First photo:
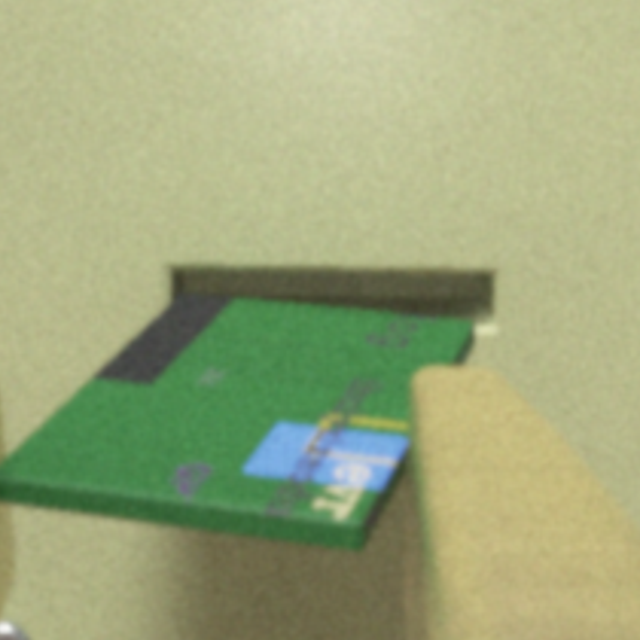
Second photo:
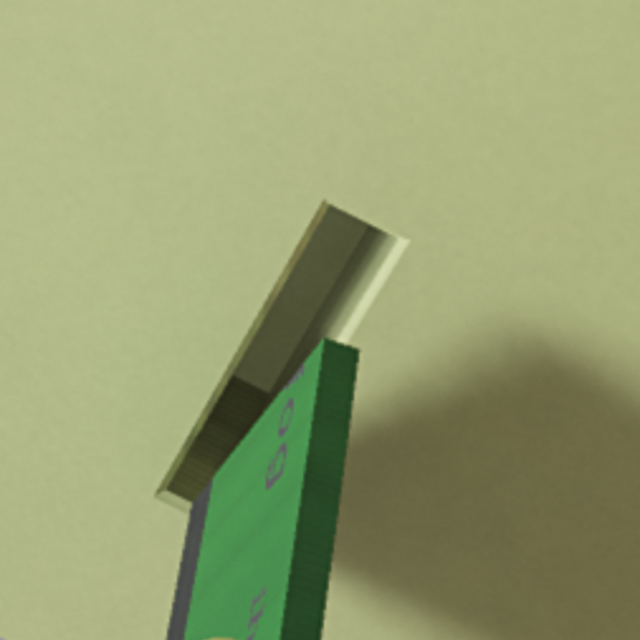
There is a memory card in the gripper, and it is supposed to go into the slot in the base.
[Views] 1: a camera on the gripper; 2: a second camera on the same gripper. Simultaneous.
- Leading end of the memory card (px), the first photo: (325, 318)
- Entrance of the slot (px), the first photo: (332, 298)
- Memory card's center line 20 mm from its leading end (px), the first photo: (237, 427)
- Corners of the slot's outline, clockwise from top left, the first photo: (169, 270), (496, 274), (494, 327), (169, 323)
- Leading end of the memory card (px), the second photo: (269, 430)
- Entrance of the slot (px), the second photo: (273, 376)
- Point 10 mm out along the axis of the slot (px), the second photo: (234, 495)
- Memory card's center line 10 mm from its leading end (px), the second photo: (242, 594)
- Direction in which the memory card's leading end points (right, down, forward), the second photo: [0.17, -0.72, 0.67]
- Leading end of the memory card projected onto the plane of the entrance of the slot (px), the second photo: (282, 389)
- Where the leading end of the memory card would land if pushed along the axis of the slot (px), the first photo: (325, 309)
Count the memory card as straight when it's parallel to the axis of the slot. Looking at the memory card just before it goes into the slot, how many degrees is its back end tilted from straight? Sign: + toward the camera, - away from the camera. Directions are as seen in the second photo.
-18°
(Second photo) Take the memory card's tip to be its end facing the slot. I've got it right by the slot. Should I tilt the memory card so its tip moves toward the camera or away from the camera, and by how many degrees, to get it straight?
Tip away from the camera, 18°
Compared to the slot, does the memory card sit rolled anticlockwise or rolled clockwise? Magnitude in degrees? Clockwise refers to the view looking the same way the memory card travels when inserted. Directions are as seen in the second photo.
0°
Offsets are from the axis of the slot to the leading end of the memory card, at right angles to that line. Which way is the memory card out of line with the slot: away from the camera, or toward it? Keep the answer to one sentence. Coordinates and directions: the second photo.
It is out of line away from the camera.
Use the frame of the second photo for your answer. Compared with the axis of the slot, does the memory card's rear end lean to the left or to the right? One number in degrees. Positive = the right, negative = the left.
8
